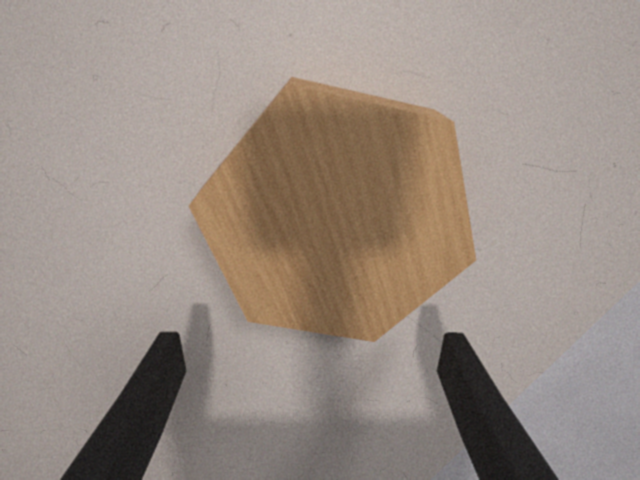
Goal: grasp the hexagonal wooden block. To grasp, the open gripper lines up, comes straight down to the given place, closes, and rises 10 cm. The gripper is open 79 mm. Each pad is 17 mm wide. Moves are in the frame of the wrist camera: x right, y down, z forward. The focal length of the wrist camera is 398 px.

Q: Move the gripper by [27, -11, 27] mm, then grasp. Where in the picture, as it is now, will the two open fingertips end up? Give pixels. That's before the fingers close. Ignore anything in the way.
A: [280, 301] and [489, 302]

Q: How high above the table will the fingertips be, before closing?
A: 5 mm

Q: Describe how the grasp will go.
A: A finger hits the hexagonal wooden block on the way in.

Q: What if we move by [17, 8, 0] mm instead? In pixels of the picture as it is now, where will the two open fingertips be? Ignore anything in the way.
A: [239, 378] and [495, 378]

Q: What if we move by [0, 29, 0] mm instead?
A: [182, 448] and [439, 447]

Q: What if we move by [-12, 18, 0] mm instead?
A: [143, 410] and [400, 410]

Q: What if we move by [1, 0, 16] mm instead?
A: [201, 339] and [427, 340]
